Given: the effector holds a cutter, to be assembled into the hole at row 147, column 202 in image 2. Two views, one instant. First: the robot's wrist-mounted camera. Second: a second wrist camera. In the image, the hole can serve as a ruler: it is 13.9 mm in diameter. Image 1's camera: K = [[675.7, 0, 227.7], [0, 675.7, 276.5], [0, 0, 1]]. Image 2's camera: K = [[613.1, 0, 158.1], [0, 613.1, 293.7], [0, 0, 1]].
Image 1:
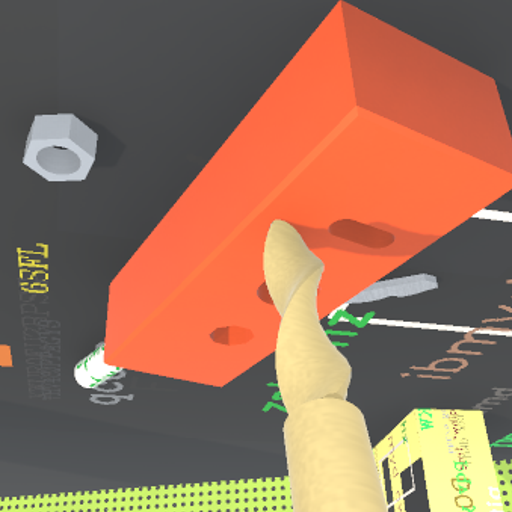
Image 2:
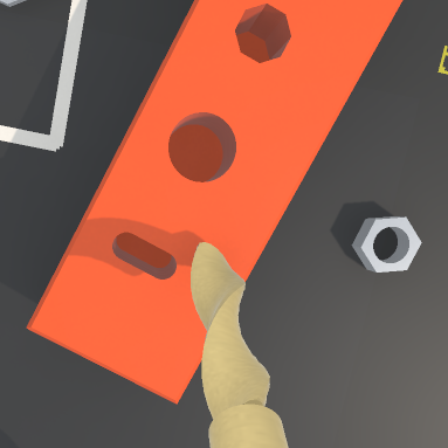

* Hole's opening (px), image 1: x=288, y=291
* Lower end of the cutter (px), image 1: x=288, y=240
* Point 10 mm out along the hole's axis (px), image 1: x=291, y=332
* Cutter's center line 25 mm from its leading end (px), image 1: x=304, y=323
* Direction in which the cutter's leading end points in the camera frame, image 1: [-0.02, -0.56, 0.83]
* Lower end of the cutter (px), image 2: x=213, y=261
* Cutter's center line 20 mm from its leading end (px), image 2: x=224, y=318
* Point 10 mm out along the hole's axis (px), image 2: x=207, y=143
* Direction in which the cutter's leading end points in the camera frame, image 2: [-0.02, -0.56, 0.83]
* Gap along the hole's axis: 2.1 mm
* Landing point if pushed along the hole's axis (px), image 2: x=212, y=260
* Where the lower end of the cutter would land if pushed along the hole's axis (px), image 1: x=288, y=231

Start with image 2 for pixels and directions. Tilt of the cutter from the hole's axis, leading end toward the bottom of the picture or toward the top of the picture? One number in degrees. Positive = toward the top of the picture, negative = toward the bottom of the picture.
25

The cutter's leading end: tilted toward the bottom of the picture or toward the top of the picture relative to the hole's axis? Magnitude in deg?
Up, 25 deg

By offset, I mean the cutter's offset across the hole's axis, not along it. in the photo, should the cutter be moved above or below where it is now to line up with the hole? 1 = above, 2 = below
1

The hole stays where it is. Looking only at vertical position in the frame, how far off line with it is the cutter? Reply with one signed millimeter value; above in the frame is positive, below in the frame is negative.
-23.0 mm

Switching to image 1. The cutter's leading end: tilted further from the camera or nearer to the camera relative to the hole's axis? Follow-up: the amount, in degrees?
Further, 25 deg

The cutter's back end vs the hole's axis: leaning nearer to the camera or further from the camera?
Nearer

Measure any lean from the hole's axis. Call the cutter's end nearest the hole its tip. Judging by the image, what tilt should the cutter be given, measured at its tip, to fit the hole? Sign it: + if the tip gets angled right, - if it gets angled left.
3°
